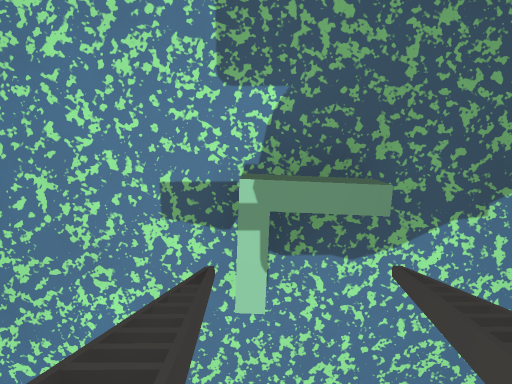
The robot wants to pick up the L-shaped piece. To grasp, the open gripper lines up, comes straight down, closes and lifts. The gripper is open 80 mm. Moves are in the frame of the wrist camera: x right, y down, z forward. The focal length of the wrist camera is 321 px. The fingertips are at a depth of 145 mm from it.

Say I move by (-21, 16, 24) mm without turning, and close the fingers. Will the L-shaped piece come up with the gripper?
No

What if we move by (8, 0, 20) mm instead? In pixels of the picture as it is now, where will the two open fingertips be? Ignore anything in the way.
(235, 261) and (390, 261)

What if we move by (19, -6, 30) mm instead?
(256, 246) and (403, 245)
